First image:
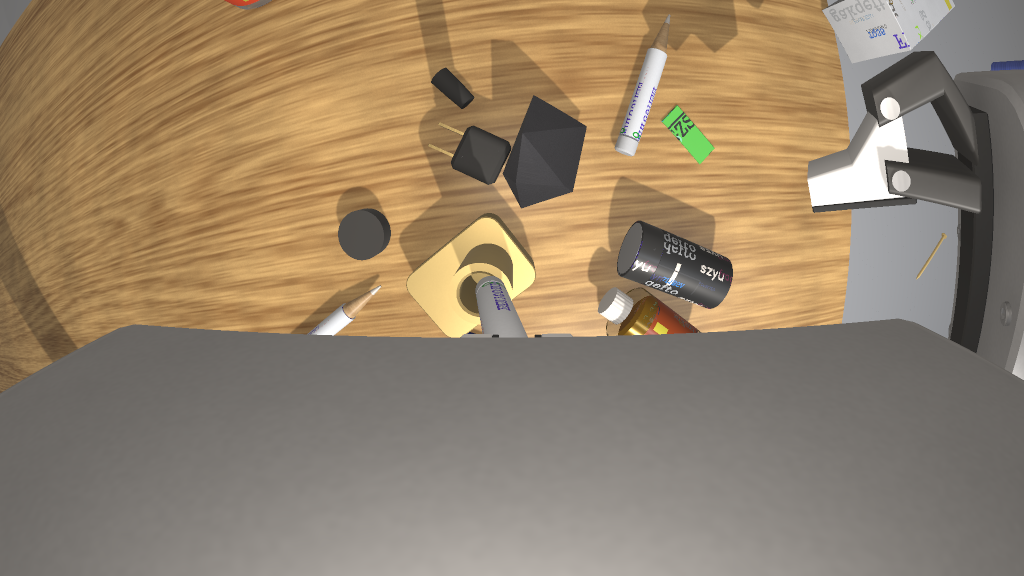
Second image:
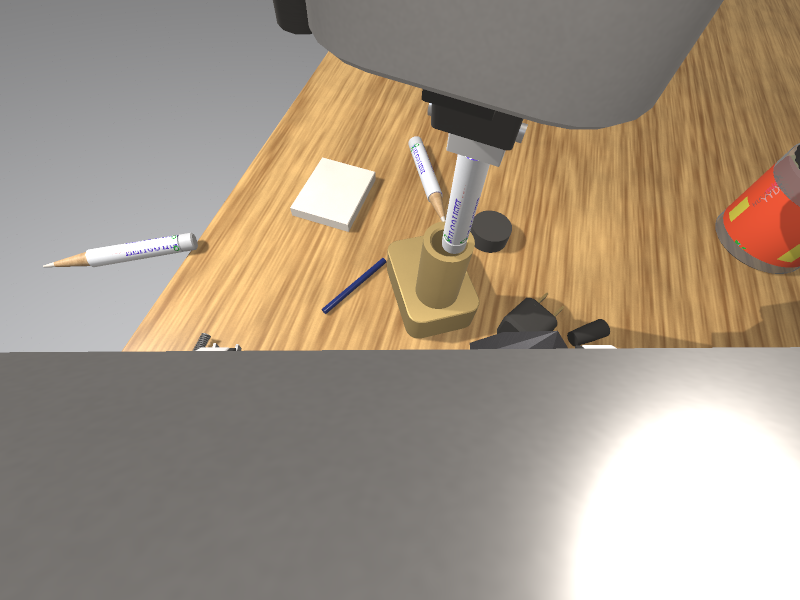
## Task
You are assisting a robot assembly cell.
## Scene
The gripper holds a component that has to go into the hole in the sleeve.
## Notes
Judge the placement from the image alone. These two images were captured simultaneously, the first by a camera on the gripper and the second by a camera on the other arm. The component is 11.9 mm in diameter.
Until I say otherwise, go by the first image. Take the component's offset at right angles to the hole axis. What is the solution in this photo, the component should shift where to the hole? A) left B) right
A
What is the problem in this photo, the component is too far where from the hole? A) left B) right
B
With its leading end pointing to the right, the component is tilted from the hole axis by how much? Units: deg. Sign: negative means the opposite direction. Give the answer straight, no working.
-8
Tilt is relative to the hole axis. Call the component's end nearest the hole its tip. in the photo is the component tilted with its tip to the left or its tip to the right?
left
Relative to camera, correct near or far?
Far
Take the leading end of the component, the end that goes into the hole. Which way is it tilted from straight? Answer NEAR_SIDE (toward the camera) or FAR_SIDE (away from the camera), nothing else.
FAR_SIDE
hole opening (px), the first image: [480, 294]
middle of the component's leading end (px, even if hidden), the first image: [490, 289]
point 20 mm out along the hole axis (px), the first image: [475, 310]
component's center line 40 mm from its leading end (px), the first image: [501, 325]
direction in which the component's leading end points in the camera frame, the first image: [-0.13, -0.27, 0.95]
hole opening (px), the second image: [449, 241]
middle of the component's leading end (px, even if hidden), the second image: [453, 244]
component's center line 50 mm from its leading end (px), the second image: [469, 177]
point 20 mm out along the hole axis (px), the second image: [455, 214]
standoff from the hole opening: 4.3 mm
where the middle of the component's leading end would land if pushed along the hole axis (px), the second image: [452, 249]
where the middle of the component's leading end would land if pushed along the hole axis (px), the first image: [490, 286]
